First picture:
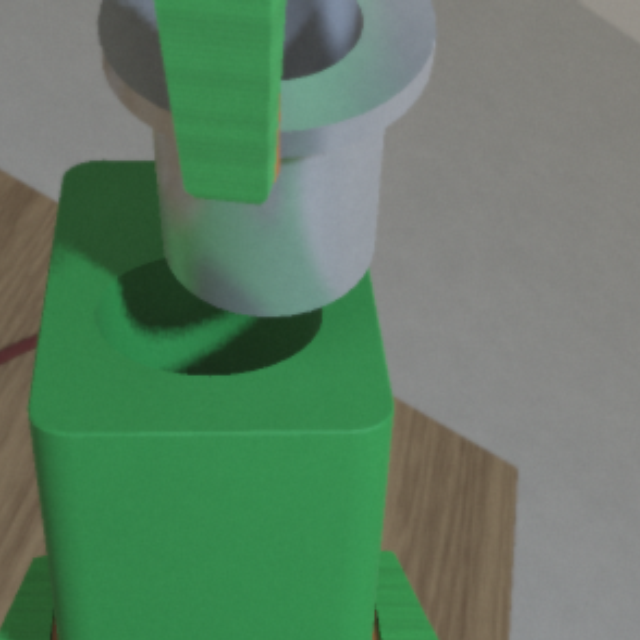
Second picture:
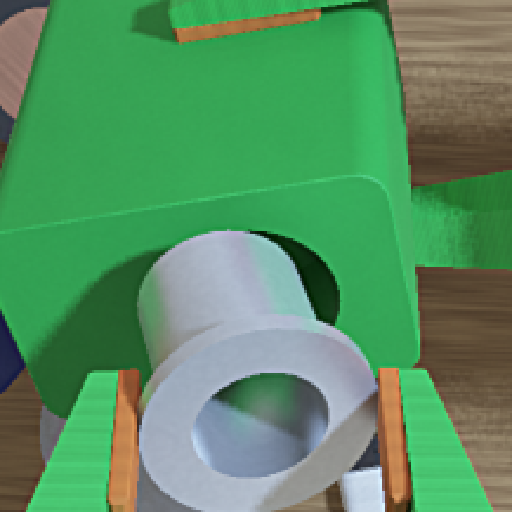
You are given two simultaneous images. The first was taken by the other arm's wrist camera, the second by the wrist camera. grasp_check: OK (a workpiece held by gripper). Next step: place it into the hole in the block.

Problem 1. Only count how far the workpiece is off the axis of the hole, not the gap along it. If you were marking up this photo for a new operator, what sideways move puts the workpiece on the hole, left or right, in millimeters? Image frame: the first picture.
Left, 4.6 mm
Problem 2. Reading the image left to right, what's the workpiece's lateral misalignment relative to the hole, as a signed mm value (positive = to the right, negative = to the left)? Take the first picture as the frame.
+4.6 mm
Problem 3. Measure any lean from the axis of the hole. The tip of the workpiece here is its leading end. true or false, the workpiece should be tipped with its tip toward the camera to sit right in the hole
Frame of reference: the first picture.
true
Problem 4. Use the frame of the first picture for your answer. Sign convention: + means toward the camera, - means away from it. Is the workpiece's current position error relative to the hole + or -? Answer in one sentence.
The error is -.
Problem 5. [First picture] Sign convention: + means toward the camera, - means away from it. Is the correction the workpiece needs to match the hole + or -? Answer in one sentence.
The correction is +.
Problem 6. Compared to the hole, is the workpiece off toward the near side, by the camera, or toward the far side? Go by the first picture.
Toward the far side, 2.3 mm.
